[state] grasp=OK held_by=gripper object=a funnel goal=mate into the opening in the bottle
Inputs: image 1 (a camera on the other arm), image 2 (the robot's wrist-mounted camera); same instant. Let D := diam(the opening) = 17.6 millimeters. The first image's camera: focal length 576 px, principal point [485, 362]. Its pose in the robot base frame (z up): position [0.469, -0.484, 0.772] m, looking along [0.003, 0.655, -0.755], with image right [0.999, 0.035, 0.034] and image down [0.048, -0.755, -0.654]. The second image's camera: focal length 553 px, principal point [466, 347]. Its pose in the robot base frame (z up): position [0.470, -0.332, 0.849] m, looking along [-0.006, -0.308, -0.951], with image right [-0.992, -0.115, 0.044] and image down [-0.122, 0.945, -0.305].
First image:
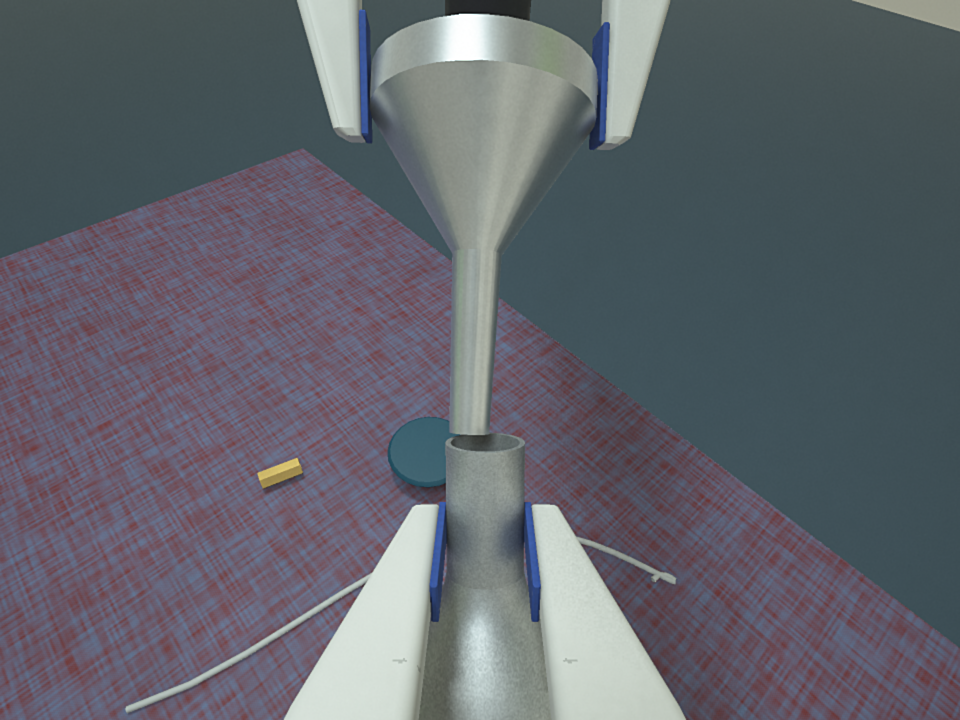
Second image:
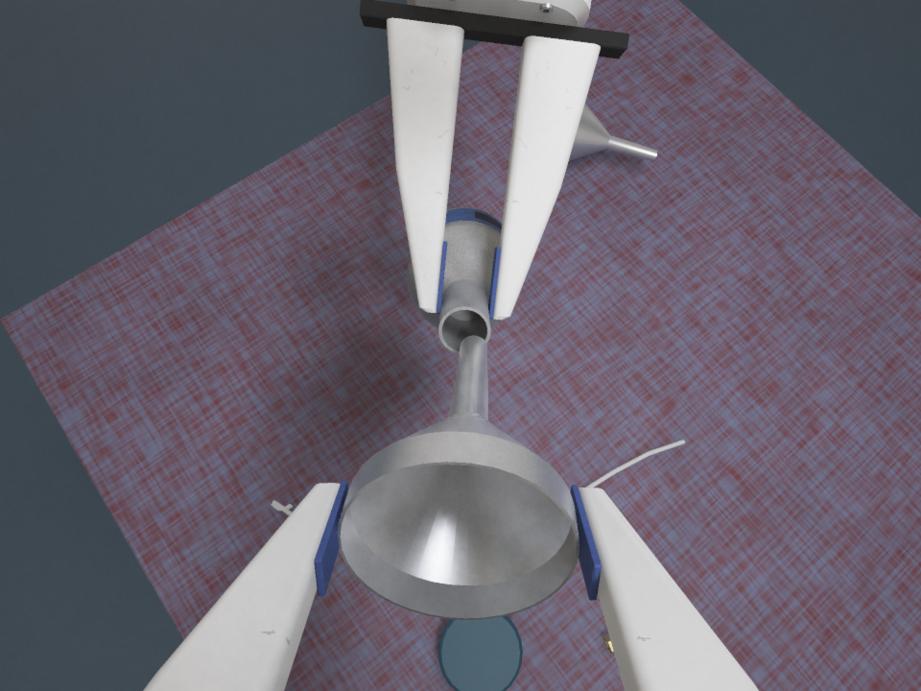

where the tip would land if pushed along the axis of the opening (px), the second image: [473, 346]
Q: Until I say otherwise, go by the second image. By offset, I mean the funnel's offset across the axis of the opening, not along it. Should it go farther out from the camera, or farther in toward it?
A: Farther in toward the camera, 6.4 mm.
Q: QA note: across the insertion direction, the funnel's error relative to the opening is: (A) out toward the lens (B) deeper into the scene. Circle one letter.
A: B
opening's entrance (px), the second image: [464, 331]
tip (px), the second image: [473, 347]
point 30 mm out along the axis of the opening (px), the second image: [464, 365]
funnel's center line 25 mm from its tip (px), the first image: [473, 338]
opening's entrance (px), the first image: [485, 442]
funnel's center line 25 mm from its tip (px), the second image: [470, 385]
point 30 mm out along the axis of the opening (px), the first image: [485, 323]
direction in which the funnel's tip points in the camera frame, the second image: [0.06, -0.54, 0.84]
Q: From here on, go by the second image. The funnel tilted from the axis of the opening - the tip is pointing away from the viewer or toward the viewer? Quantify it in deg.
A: 8° toward
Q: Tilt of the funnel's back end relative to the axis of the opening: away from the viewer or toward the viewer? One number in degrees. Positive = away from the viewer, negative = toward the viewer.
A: 8
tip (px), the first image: [469, 432]
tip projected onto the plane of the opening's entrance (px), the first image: [469, 436]
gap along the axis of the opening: 0.10 cm
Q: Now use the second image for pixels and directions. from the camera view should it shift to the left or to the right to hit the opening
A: to the left
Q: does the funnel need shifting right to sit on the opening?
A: no
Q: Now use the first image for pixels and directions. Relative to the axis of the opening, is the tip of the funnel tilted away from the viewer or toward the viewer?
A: toward
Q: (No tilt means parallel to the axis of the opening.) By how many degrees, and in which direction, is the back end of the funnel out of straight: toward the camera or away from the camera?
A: 8°, away from the camera
